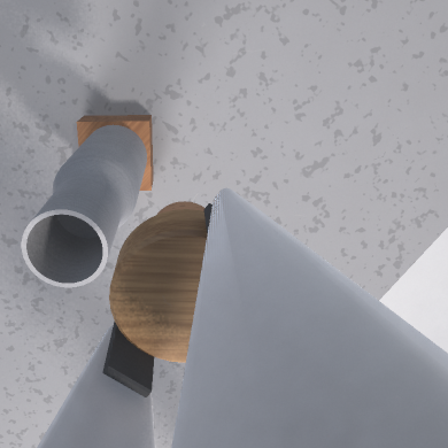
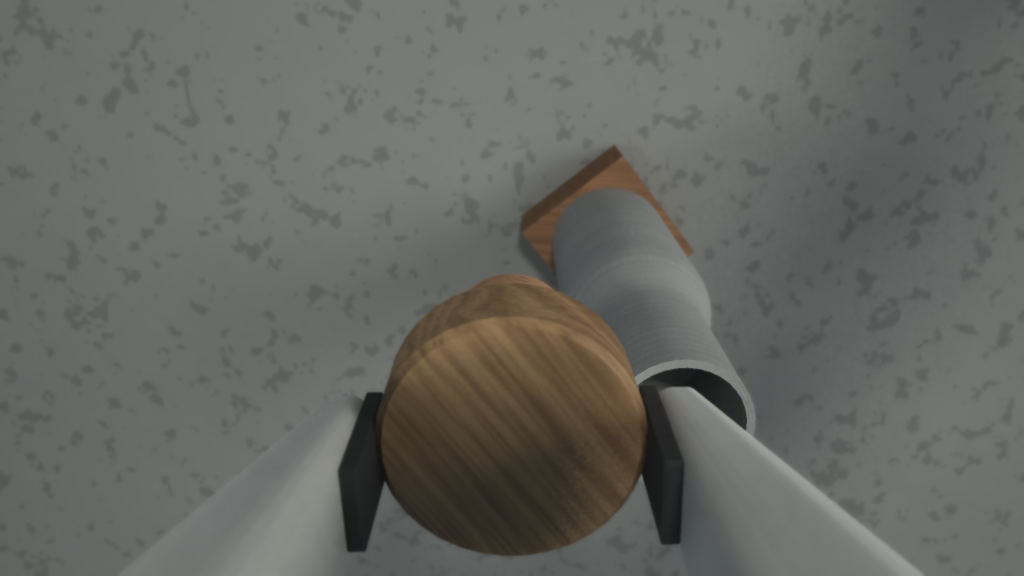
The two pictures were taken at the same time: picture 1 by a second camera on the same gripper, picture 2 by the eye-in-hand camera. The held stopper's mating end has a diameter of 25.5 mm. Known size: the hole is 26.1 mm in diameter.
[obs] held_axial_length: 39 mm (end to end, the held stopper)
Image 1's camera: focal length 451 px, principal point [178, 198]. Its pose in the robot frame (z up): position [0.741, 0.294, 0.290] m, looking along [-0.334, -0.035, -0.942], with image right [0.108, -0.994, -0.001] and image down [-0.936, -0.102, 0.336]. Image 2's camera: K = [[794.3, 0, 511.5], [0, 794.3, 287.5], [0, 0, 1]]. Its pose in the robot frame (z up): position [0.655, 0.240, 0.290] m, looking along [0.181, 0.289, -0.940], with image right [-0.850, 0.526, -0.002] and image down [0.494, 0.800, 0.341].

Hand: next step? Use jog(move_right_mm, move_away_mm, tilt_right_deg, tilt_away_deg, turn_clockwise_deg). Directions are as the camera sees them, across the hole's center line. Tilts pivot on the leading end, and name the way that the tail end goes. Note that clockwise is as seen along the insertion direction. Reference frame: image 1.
jog(-35.8, 22.1, 0, 0, 0)
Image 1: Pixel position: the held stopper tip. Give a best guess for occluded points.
[184, 232]
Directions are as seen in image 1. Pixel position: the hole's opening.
[64, 249]
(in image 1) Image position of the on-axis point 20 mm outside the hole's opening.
[48, 279]
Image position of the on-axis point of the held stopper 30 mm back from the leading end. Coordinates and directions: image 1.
[185, 282]
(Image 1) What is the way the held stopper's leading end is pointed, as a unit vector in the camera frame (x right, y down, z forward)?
[0.00, -0.34, 0.94]
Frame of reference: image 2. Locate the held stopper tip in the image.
[511, 330]
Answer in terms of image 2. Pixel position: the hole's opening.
[681, 427]
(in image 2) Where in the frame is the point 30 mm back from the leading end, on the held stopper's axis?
[511, 413]
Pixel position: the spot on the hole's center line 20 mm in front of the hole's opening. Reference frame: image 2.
[703, 484]
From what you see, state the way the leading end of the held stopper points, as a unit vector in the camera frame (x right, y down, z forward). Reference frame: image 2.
[0.00, -0.34, 0.94]
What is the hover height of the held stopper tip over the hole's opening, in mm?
10 mm
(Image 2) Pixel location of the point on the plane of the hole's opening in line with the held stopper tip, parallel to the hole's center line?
[511, 308]
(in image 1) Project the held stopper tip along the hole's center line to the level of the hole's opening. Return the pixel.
[183, 220]
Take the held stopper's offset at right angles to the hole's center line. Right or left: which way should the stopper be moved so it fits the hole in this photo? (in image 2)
right
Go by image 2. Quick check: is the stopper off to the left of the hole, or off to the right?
It's off to the left.
